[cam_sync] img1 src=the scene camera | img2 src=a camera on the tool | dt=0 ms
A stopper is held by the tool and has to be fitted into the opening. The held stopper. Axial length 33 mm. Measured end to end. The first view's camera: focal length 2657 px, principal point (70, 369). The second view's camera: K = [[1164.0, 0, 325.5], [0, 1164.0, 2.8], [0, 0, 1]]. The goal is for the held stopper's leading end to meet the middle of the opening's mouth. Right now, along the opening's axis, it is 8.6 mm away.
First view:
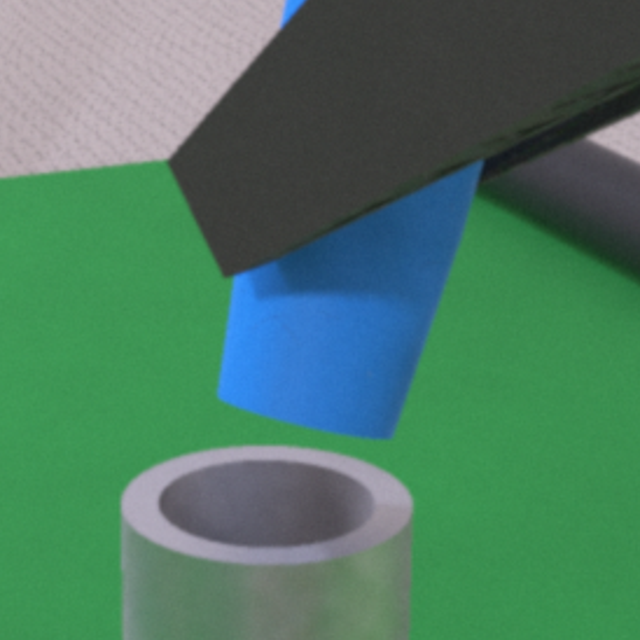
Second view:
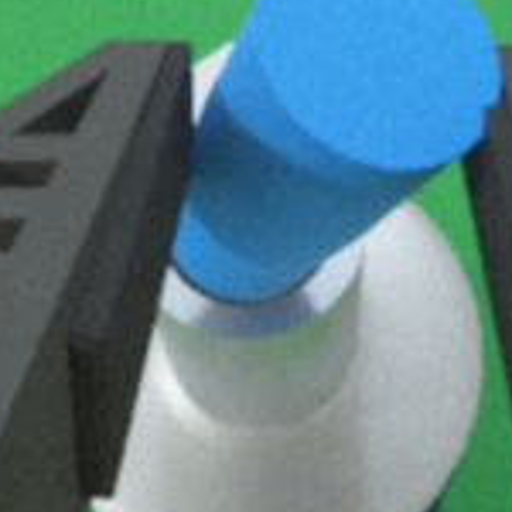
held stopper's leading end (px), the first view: (305, 416)
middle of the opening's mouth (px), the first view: (266, 502)
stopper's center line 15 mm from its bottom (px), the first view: (350, 228)
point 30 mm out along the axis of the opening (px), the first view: (268, 141)
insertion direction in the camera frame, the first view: [0.02, 0.93, 0.36]
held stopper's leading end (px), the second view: (239, 224)
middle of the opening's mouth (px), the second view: (248, 220)
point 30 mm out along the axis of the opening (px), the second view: (228, 64)
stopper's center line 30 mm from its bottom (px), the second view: (365, 66)
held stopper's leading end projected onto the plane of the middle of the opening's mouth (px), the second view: (244, 259)
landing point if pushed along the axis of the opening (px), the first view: (304, 516)
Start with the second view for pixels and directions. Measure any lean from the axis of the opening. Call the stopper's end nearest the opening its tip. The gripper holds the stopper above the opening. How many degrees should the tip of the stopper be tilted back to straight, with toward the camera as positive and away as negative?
+4°
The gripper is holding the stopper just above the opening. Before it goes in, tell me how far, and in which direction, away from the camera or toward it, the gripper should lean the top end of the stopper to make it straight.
4 degrees, away from the camera
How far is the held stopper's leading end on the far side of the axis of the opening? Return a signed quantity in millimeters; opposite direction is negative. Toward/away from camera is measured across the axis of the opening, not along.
-3.9
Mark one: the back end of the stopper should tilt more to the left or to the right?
left
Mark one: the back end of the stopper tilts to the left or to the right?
right
